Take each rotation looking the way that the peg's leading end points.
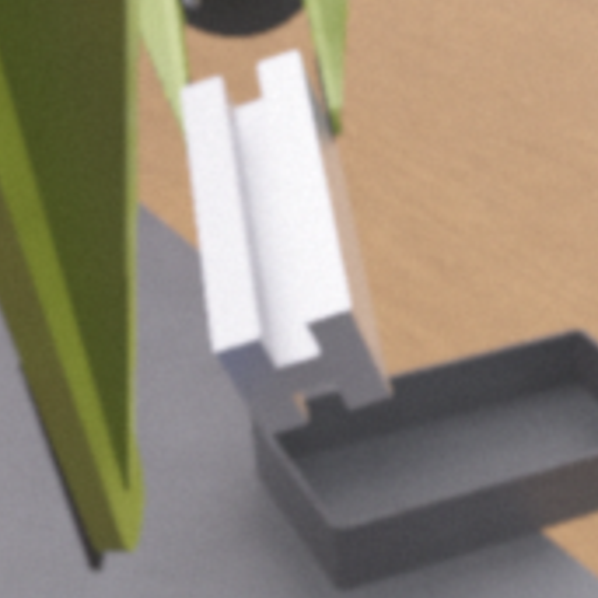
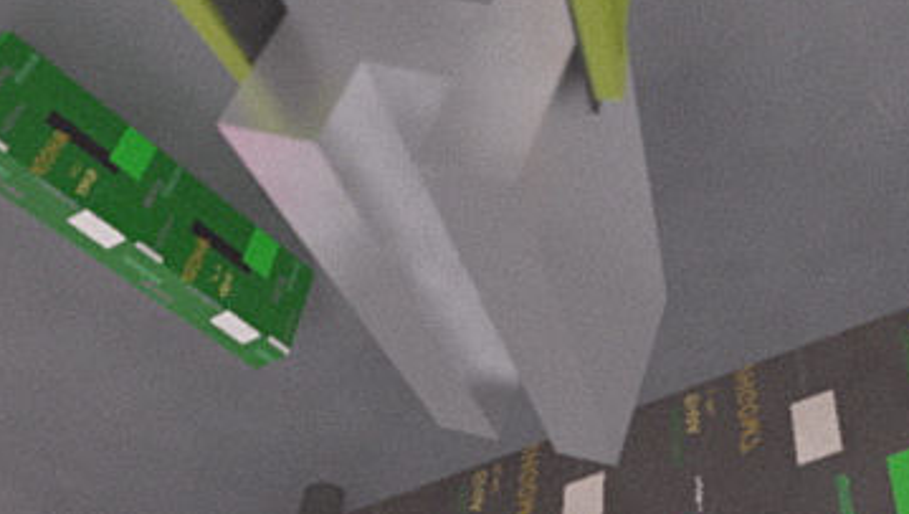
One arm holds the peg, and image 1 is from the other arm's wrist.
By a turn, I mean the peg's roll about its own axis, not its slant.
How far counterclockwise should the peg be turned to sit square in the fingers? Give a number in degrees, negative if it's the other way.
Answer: 11.6

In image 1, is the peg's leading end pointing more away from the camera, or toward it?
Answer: toward
